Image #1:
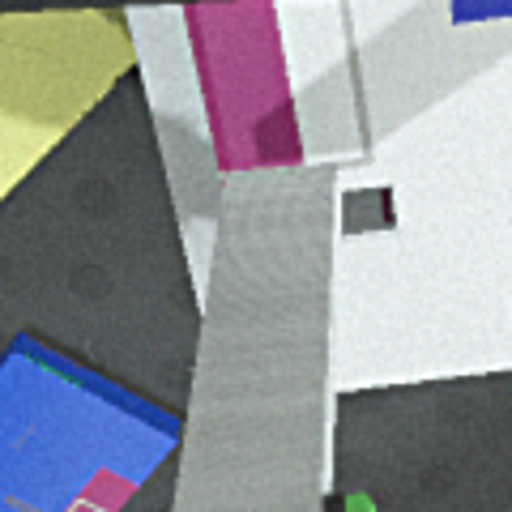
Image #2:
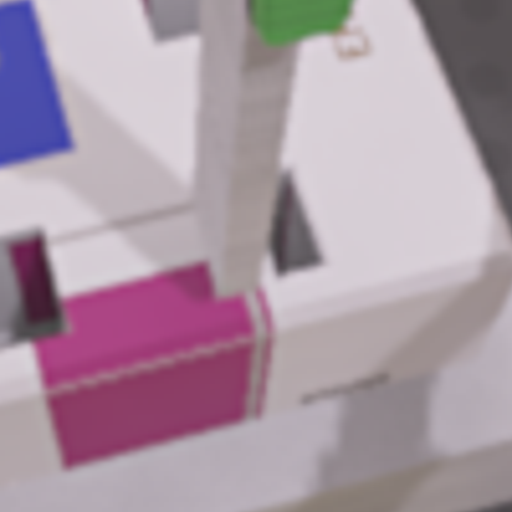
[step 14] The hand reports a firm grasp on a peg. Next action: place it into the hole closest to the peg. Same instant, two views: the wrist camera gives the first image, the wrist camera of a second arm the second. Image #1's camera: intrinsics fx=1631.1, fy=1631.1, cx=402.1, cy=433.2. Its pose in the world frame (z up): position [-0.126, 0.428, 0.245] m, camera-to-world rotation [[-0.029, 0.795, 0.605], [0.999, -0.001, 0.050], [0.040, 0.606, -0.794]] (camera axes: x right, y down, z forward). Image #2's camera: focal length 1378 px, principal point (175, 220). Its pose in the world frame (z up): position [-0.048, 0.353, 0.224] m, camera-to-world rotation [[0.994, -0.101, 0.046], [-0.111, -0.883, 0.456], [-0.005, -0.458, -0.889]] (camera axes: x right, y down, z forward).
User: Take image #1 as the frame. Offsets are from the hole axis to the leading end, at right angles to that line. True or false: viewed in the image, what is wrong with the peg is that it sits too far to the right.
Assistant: False
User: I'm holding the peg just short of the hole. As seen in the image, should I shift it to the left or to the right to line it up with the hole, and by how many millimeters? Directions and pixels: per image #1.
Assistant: To the right, 6.3 mm
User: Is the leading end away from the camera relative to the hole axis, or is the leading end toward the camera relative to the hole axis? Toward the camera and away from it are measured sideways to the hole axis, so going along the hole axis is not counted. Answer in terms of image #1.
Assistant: toward
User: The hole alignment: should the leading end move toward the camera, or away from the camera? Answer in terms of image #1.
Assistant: away
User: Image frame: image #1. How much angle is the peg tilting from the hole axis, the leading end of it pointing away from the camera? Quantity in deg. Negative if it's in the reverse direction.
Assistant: -1
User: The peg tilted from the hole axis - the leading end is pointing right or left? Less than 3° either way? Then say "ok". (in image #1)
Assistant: ok
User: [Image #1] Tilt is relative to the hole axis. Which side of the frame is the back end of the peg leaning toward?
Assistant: Left
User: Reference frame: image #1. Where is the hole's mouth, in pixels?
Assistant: (337, 217)
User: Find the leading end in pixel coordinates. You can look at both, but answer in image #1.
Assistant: (284, 185)
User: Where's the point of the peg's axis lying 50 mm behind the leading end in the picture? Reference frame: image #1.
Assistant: (257, 461)
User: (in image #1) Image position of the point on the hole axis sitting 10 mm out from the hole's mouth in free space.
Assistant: (338, 260)
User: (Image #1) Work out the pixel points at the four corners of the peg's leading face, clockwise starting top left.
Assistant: (225, 172), (336, 161), (342, 199), (232, 209)
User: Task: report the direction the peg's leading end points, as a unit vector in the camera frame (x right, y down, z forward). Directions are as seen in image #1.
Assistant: [-0.01, -0.61, 0.79]
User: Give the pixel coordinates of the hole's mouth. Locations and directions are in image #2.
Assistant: (284, 219)
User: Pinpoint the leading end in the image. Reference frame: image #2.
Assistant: (225, 244)
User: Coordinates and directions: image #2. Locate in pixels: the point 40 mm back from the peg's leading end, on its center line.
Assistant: (244, 60)
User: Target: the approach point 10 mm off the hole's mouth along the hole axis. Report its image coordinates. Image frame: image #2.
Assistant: (289, 180)
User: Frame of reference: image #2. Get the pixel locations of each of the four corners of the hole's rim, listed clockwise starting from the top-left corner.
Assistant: (244, 178), (290, 166), (325, 263), (277, 275)
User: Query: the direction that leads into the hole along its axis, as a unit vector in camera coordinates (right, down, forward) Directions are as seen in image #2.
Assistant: [0.01, 0.46, 0.89]
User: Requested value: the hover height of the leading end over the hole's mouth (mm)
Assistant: 7.4 mm
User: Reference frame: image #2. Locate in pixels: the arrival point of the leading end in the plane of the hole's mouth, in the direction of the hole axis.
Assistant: (223, 271)
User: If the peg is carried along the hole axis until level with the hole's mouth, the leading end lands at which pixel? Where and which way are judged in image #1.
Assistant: (285, 155)
